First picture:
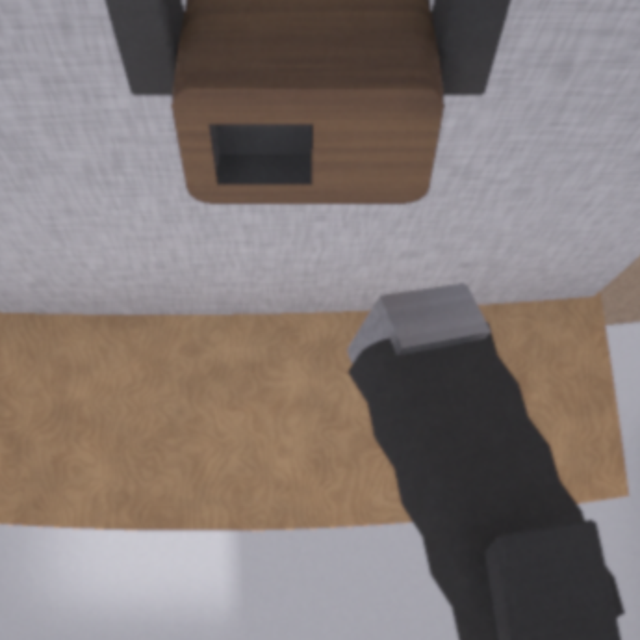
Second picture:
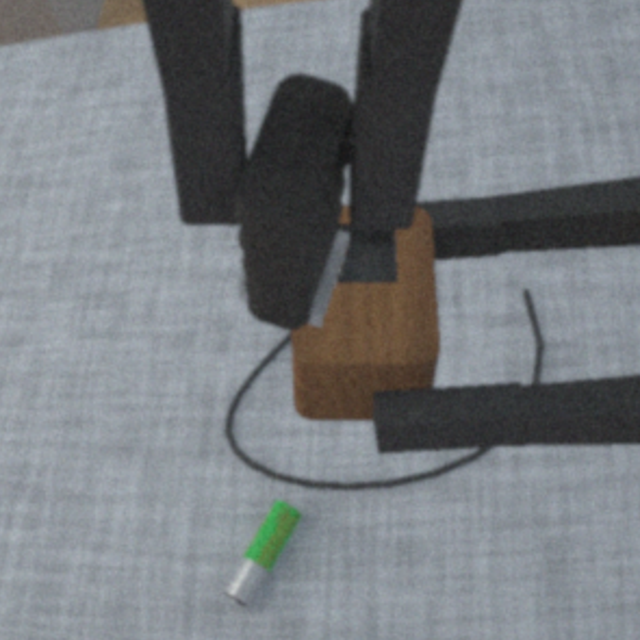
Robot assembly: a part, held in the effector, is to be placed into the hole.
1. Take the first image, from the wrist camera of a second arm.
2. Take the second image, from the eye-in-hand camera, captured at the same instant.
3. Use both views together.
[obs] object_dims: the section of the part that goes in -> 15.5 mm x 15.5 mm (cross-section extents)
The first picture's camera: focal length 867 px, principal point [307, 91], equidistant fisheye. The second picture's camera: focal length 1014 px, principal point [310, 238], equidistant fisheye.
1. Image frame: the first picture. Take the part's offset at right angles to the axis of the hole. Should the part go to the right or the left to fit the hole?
It should go to the left.
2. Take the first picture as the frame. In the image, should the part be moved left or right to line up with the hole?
Left
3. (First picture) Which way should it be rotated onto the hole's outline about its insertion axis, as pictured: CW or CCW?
CCW
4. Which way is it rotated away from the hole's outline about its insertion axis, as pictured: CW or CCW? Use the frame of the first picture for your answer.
CW
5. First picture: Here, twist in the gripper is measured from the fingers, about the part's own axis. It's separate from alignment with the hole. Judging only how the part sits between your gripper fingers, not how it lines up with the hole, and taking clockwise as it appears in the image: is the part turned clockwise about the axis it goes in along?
Yes
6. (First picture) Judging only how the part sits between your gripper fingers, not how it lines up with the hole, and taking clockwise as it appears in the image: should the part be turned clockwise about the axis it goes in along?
No
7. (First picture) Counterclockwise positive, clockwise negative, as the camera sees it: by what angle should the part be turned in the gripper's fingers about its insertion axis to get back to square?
17°
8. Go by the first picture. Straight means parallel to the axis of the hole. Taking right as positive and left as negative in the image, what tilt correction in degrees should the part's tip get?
18°
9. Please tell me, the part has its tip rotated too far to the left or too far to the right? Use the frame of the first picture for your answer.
Too far to the left.
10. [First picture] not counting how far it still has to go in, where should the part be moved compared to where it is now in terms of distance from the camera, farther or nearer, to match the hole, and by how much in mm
nearer, 13.9 mm
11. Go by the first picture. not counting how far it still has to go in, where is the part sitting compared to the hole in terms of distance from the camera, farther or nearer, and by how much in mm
farther, 13.9 mm
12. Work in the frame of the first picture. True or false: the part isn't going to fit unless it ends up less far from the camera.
True
